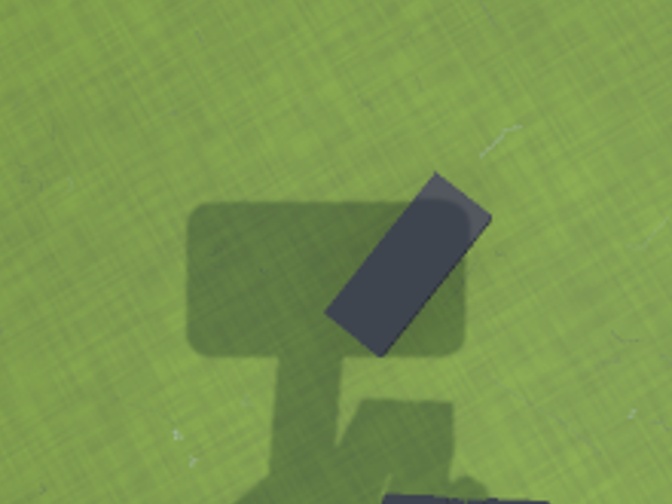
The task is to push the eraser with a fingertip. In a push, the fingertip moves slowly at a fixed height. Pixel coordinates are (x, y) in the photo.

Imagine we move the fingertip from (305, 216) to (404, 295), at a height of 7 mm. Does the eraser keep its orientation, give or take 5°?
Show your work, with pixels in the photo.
In the photo, it goes mostly right.
The center of mass is at (409, 265).
The push's line passes below the center of mass.
Pushing right, below the center of mass, turns it counterclockwise.
Answer: No
